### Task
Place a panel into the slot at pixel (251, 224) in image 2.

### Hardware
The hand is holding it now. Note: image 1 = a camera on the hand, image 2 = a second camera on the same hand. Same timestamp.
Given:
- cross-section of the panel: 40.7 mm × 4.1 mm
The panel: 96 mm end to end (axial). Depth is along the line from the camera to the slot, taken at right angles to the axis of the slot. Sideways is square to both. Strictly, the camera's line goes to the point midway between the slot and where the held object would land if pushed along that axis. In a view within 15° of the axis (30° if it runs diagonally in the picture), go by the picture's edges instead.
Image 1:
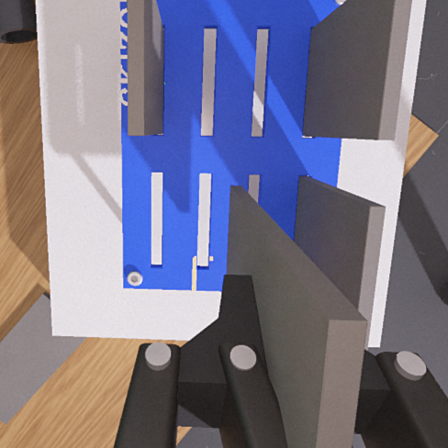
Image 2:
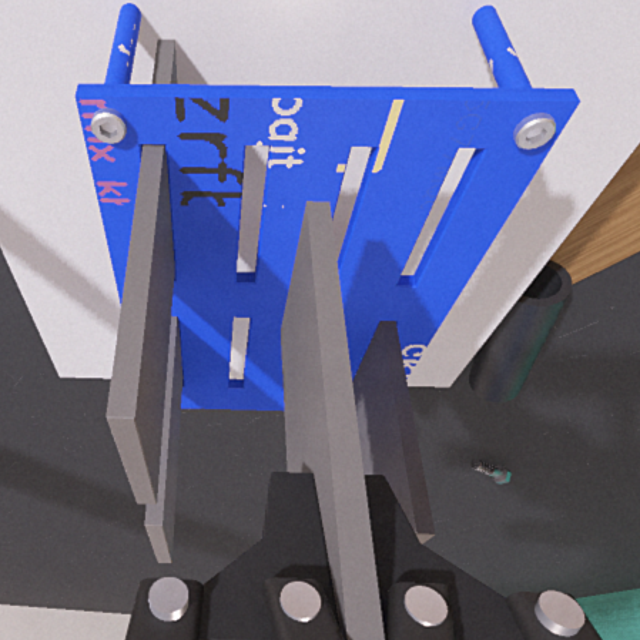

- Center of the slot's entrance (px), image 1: [252, 223]
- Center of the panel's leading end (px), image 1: [232, 238]
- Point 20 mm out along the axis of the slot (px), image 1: [261, 237]
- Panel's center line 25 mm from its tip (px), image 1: [242, 261]
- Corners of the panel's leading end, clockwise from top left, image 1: [230, 185], [241, 185], [235, 288], [225, 288]
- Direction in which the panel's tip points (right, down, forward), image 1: [0.03, -0.18, 0.98]
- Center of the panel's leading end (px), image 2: [301, 275]
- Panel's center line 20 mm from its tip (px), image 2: [307, 358]
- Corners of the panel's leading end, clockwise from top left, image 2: [306, 200], [329, 200], [297, 331], [280, 330]
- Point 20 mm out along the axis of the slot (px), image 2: [252, 295]
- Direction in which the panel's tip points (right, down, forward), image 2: [0.04, -0.85, 0.53]
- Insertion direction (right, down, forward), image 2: [0.04, -0.85, 0.53]
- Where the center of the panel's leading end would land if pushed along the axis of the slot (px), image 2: [296, 220]
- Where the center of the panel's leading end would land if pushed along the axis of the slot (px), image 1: [228, 227]
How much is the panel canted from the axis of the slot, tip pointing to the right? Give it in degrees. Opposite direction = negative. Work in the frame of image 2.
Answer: 0
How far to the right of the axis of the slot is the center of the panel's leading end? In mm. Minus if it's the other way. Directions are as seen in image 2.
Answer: 10.2
